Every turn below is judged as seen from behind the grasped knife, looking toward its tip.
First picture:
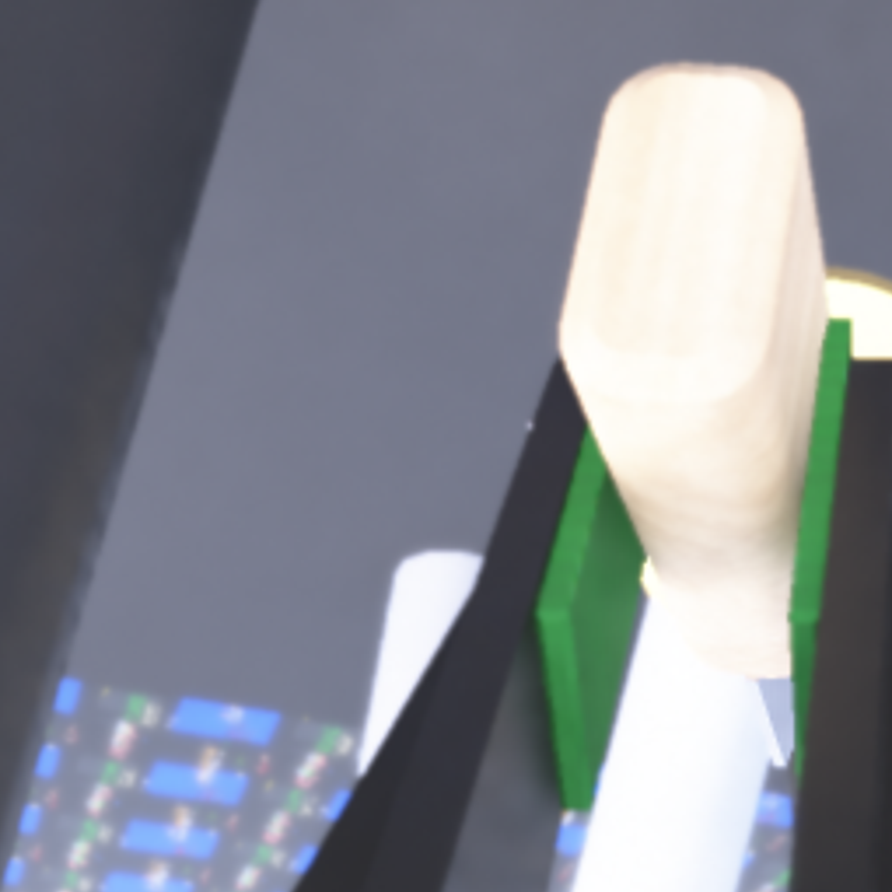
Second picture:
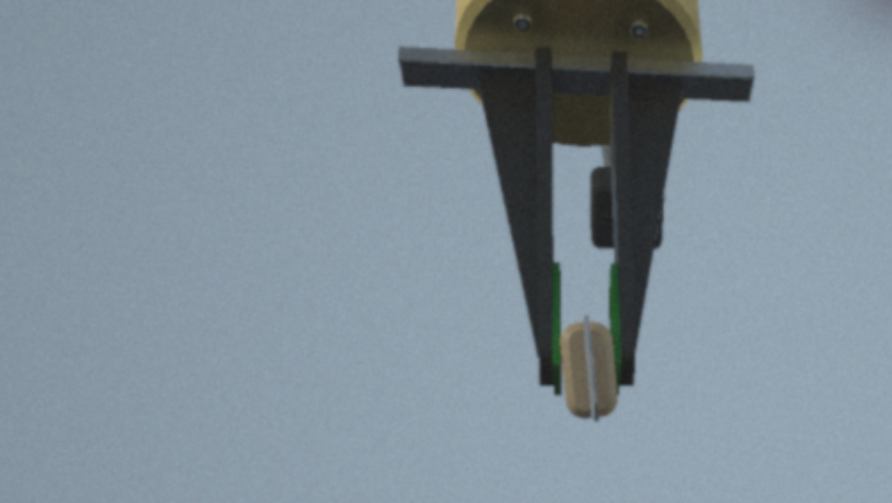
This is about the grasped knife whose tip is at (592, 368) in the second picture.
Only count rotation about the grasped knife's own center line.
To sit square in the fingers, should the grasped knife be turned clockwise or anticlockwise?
anticlockwise
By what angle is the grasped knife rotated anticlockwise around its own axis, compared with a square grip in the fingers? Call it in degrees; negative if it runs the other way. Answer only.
-5
